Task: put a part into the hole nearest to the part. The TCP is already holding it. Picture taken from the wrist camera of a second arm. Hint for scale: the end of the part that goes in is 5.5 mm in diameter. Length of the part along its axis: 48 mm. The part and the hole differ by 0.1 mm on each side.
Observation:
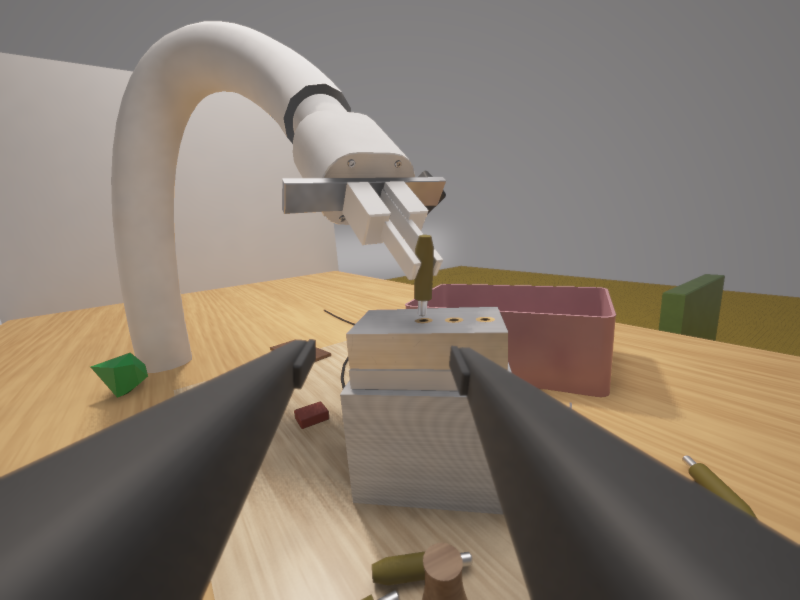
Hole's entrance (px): x=423, y=320
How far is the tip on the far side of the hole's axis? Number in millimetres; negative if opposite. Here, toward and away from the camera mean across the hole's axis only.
3.0
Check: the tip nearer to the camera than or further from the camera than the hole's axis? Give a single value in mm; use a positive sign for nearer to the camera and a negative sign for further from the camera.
-3.0
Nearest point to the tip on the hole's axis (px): x=423, y=316
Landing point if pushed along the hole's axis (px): x=422, y=319
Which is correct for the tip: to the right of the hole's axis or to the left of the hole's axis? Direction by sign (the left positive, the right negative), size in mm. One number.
0.7
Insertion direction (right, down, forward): [0.07, 0.97, 0.23]
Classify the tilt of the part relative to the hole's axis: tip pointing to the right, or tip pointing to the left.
Left
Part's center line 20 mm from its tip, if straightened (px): x=420, y=282
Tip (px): x=422, y=315
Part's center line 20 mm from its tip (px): x=423, y=283
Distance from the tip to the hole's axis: 3.1 mm
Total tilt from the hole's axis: 10°
